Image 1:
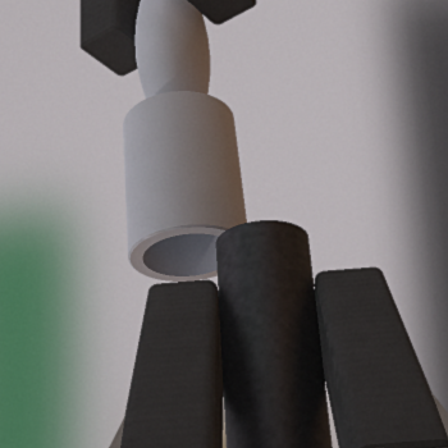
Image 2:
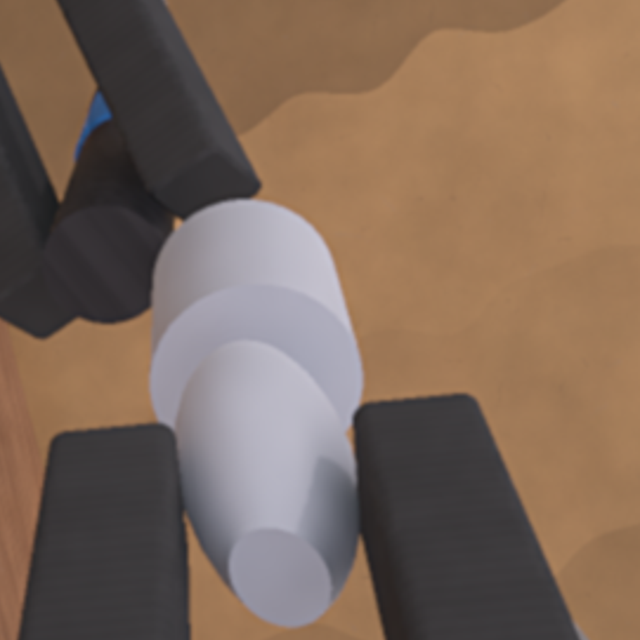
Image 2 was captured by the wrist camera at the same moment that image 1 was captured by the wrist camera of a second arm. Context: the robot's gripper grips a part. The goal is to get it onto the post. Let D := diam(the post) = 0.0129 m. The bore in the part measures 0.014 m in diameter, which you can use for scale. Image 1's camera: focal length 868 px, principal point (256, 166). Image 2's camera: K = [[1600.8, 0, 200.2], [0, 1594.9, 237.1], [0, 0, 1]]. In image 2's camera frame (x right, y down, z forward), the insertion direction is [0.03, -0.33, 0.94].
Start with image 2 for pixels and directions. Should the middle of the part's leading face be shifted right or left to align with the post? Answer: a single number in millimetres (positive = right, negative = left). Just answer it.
-14.1

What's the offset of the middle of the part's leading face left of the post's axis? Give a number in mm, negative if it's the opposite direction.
-14.1

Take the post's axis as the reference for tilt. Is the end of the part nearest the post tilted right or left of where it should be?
left

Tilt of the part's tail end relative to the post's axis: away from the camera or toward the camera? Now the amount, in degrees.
toward, 1°
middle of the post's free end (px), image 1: (262, 241)
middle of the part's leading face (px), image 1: (189, 255)
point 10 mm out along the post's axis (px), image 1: (257, 179)
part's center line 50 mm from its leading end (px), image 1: (169, 7)
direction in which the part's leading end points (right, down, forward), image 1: [0.11, 0.84, -0.53]
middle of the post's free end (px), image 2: (105, 266)
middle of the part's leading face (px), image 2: (244, 285)
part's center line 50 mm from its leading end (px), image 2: (274, 533)
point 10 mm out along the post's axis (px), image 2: (96, 302)
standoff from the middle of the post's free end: 3.1 mm
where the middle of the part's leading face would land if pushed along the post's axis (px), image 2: (244, 275)
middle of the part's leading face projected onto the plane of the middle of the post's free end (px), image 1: (190, 274)
